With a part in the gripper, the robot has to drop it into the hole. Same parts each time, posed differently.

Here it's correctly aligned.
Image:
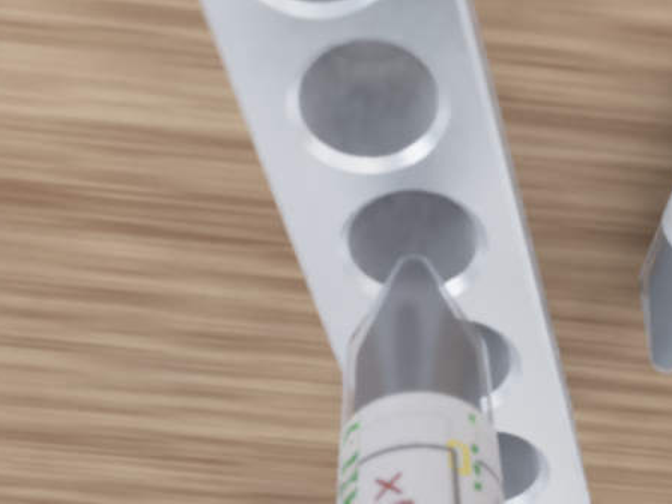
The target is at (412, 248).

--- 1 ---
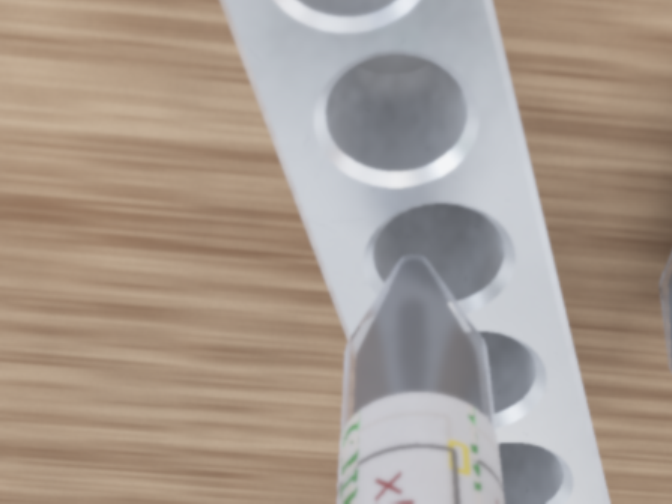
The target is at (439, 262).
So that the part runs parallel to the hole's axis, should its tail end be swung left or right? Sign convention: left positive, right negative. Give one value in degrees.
-1.2
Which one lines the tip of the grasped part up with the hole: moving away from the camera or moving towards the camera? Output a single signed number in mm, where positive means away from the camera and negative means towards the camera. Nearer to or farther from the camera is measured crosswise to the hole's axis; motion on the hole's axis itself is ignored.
1.4
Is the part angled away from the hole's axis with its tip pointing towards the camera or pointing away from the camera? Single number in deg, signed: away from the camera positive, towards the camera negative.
0.1
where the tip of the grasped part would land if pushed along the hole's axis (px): (412, 256)
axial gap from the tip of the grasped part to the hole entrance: 2.0 mm

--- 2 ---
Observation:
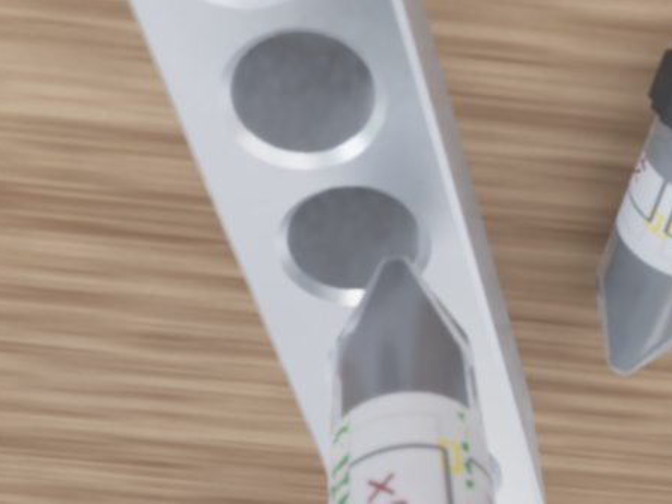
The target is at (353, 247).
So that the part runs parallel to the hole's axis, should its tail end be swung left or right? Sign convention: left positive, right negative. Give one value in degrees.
2.6
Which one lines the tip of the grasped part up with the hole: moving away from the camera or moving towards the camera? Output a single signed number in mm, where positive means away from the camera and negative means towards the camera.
-3.5
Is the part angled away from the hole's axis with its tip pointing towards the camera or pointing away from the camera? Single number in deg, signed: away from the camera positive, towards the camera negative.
0.1
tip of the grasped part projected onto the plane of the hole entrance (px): (395, 265)
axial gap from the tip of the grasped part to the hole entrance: 0.3 mm

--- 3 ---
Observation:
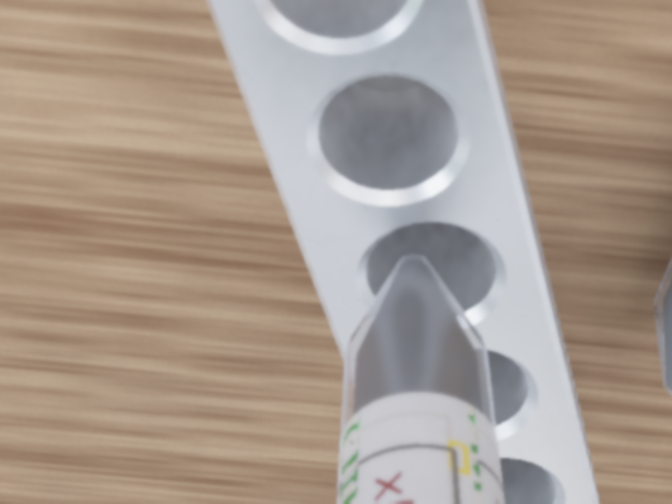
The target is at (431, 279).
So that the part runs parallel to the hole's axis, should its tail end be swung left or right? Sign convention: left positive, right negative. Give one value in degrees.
0.0
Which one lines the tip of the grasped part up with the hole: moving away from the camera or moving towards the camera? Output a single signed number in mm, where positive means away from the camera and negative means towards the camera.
5.0
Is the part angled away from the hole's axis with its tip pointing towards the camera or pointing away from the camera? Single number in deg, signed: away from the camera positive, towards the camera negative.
0.0
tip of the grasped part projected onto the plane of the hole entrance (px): (413, 256)
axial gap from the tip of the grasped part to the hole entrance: 2.1 mm

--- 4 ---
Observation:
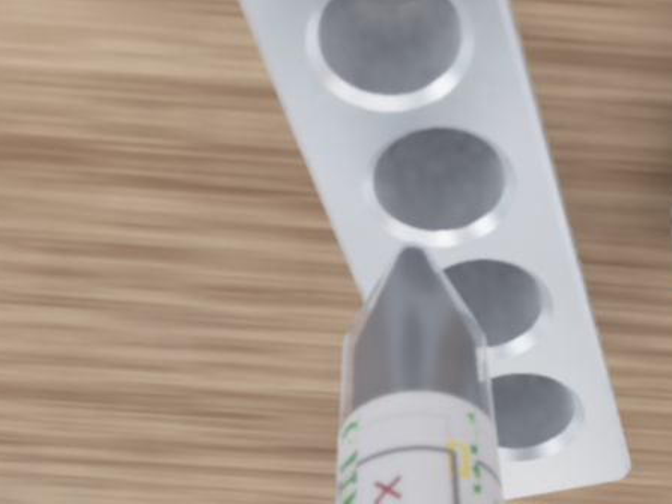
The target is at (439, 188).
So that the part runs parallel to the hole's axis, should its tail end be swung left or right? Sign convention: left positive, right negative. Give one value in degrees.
0.0
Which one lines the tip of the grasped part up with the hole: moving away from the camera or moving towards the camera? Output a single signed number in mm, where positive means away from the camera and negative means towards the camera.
-7.4
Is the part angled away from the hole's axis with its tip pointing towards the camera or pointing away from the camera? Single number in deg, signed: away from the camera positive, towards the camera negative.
-2.0
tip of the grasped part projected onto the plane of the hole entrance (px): (411, 225)
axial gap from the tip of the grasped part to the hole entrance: 5.9 mm

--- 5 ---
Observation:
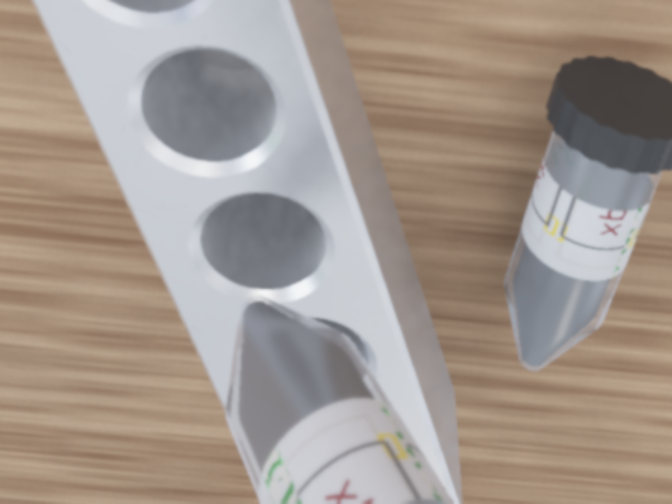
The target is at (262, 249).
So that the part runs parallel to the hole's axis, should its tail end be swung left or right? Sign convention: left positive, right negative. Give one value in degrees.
24.3
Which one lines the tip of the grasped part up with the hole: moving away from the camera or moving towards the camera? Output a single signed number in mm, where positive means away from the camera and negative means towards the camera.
-0.3
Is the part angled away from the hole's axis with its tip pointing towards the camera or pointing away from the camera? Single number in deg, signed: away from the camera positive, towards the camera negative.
10.5
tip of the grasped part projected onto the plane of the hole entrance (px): (263, 251)
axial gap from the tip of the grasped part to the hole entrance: 12.5 mm

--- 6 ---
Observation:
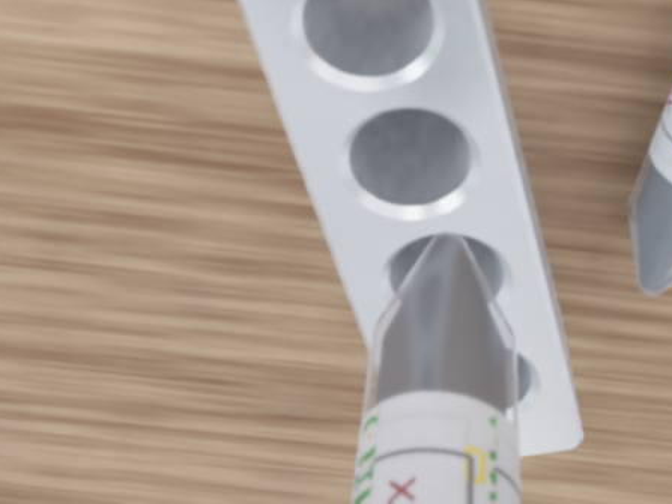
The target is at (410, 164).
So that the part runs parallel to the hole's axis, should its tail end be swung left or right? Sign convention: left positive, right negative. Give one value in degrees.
-4.3
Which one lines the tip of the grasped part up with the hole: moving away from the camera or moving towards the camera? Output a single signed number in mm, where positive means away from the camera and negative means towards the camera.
-0.6
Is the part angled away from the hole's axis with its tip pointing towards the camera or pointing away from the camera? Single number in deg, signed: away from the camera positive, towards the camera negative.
-5.0
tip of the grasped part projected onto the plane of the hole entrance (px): (444, 166)
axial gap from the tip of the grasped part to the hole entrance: 17.8 mm

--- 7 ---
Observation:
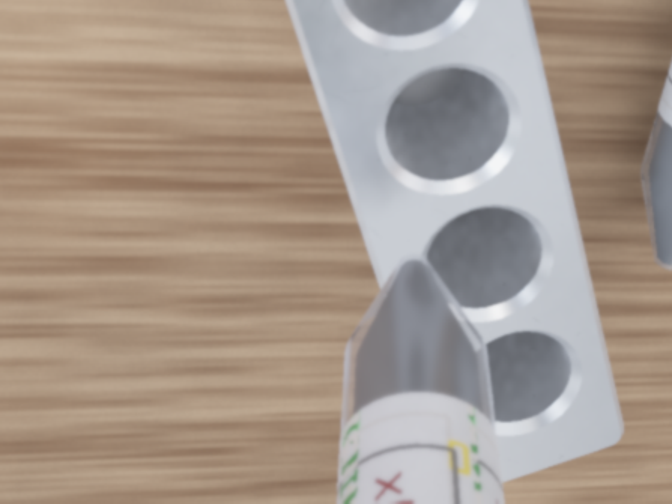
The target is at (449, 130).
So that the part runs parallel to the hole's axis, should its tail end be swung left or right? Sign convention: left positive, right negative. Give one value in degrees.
-11.0
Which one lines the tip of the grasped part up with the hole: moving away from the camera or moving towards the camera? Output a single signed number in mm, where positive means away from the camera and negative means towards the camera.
-12.9
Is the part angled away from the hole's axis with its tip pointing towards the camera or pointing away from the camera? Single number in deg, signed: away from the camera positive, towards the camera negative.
-3.3
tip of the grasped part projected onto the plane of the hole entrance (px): (399, 220)
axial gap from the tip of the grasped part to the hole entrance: 12.3 mm
